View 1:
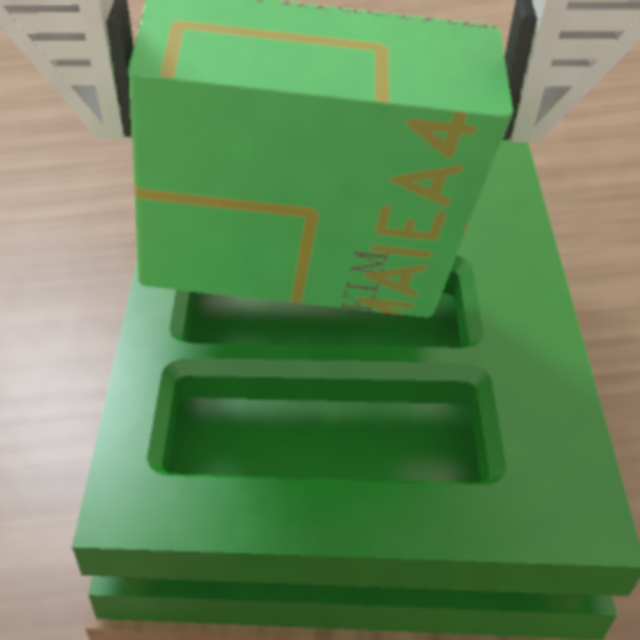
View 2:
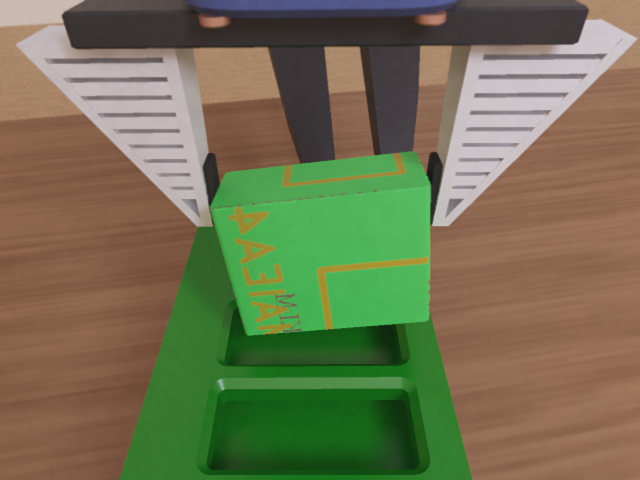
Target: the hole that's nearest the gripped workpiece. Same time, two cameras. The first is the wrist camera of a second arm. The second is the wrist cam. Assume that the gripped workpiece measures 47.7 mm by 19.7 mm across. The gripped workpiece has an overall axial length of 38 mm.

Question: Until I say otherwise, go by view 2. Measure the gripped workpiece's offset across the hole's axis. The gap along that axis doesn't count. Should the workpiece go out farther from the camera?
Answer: No
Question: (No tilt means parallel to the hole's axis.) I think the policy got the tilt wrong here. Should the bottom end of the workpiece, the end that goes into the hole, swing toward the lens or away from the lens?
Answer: away
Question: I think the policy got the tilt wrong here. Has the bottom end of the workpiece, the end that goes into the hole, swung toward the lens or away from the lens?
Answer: toward
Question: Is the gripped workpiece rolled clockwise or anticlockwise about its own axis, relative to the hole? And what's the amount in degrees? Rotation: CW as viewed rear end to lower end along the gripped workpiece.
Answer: 1 degree clockwise
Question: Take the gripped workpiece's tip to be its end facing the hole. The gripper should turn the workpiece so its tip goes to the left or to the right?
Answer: So the tip goes to the left.
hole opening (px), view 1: (324, 296)
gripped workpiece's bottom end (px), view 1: (288, 257)
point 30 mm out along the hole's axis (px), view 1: (331, 140)
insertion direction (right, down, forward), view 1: [0.04, 0.65, 0.76]
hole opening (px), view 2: (313, 329)
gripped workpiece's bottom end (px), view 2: (335, 303)
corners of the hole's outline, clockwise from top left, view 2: (232, 303), (393, 302), (403, 359), (222, 360)
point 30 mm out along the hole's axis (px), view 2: (311, 249)
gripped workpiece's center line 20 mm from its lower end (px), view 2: (326, 242)
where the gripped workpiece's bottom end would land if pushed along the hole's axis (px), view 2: (334, 326)
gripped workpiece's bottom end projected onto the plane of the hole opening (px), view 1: (288, 301)
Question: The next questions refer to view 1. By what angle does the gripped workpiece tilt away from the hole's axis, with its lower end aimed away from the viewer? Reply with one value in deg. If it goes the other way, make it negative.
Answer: 7
